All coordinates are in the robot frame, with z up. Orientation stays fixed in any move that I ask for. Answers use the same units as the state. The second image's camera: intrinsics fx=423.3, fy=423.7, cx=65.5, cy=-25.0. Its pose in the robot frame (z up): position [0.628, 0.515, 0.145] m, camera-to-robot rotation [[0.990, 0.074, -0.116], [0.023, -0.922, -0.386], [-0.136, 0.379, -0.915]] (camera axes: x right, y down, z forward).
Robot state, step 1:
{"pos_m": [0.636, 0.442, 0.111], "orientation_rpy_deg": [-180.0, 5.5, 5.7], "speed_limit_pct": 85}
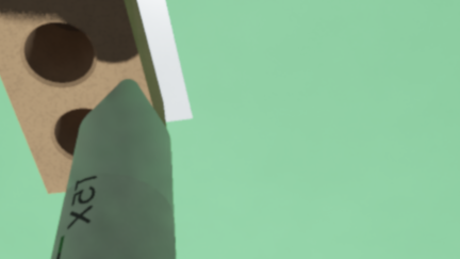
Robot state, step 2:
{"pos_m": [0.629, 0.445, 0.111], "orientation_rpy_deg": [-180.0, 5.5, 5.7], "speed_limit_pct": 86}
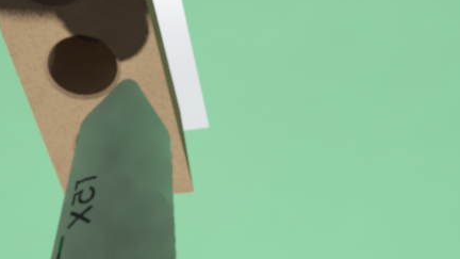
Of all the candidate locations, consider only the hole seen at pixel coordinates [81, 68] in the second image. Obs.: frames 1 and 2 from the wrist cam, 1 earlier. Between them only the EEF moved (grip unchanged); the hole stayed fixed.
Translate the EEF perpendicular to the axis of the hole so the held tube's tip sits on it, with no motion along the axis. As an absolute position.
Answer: [0.616, 0.441, 0.111]
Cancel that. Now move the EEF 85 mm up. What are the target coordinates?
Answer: [0.629, 0.445, 0.196]
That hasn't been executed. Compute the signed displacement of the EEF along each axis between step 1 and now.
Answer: [-0.007, 0.003, 0.000]
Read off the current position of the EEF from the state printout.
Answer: [0.629, 0.445, 0.111]
